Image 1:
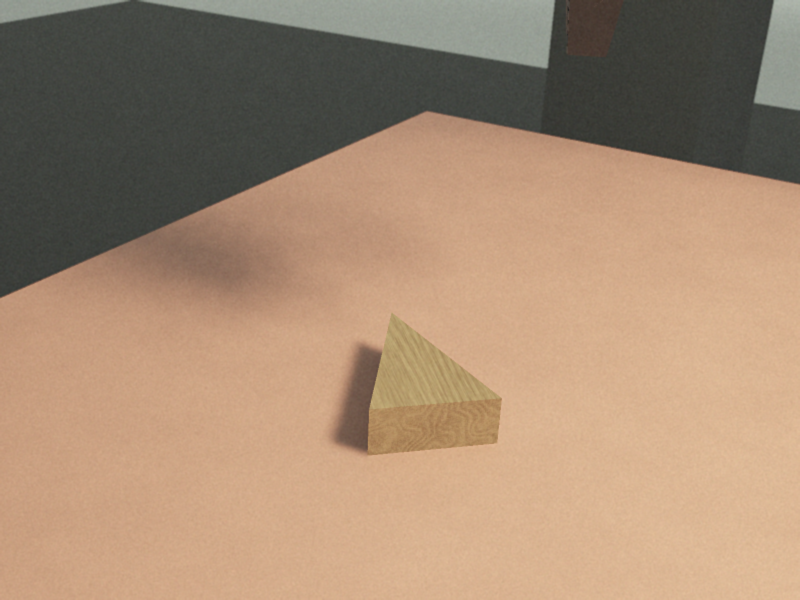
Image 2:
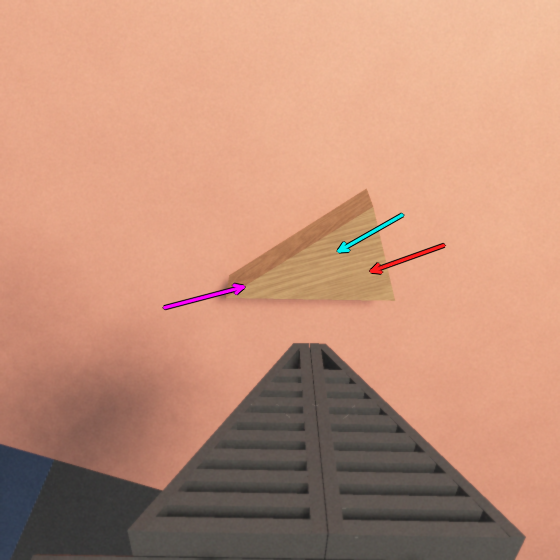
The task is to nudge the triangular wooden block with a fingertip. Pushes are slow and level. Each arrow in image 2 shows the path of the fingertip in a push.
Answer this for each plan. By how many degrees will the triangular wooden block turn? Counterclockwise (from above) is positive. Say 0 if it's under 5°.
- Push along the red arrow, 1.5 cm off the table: -18
